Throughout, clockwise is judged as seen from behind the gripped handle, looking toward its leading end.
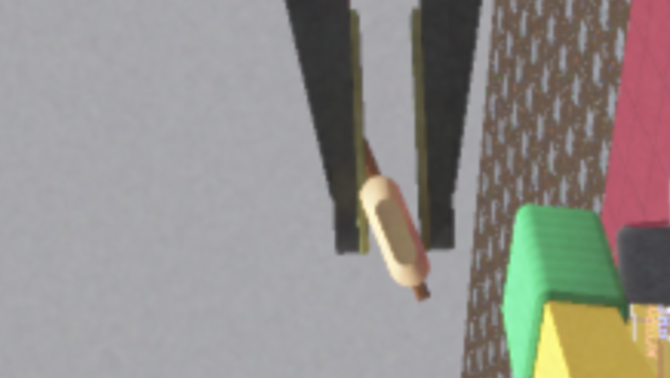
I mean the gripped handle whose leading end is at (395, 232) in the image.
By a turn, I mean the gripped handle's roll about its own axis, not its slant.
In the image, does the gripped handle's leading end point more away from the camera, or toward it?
Toward

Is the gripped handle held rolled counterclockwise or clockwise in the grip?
Clockwise
